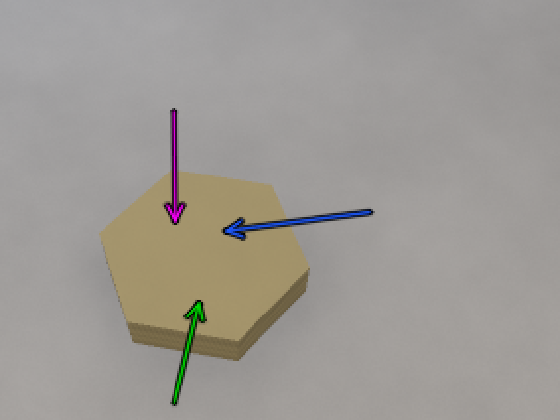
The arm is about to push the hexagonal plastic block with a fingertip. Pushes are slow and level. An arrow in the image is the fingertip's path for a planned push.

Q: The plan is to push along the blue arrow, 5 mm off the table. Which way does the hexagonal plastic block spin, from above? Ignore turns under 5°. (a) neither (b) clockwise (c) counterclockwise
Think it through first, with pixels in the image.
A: The push goes from (369, 212) to (226, 230).
In the image, it goes mostly left.
The center of mass is at (203, 262). Projected to the push's height, it's at (204, 266).
The push's line passes above the center of mass.
Pushing left, above the center of mass, turns it counterclockwise.
Answer: c
